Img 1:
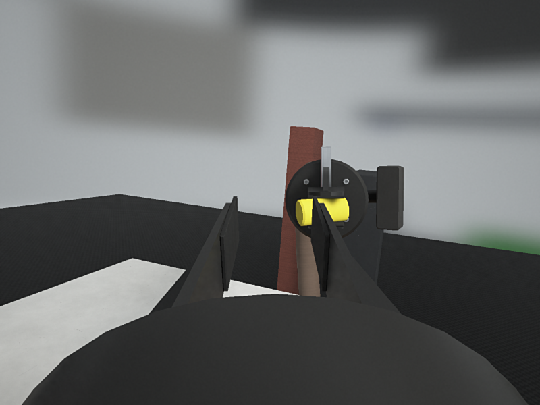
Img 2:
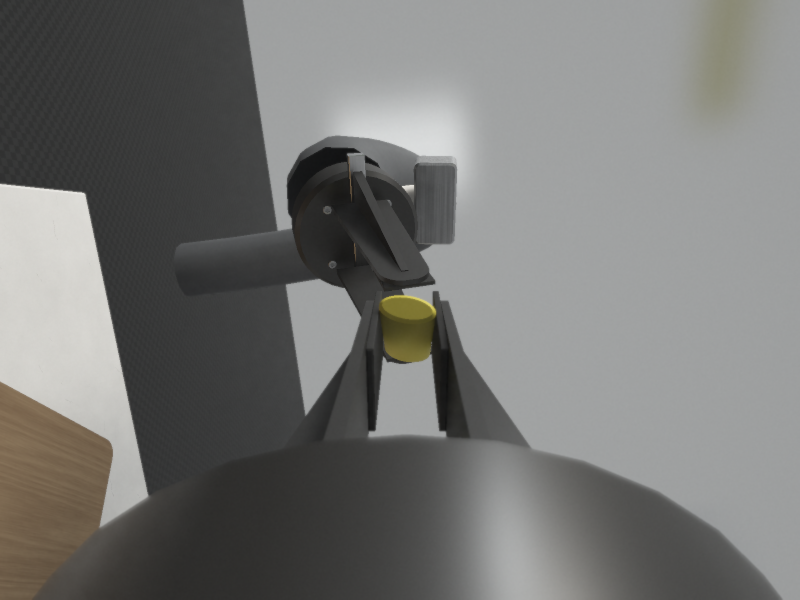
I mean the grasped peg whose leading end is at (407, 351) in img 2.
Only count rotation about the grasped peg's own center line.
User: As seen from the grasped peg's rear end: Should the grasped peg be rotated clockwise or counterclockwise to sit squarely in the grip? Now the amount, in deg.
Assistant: 10.0 degrees counterclockwise
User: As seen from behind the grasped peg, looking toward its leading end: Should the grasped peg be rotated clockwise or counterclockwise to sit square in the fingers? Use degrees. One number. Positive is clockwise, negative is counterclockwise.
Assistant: -10.0
